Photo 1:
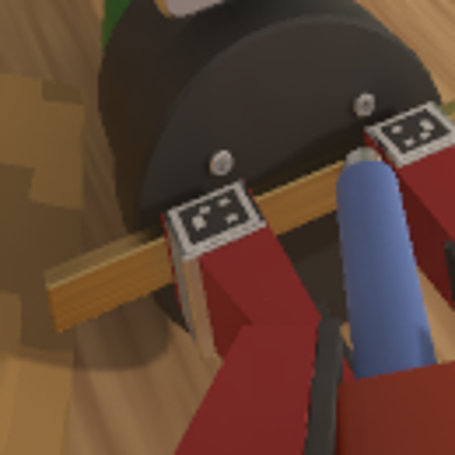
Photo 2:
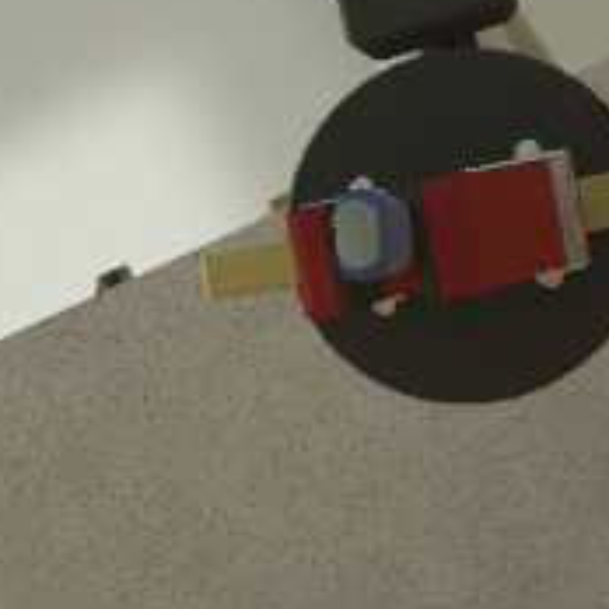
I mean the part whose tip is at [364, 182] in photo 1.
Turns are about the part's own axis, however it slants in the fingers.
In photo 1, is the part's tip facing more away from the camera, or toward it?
Away
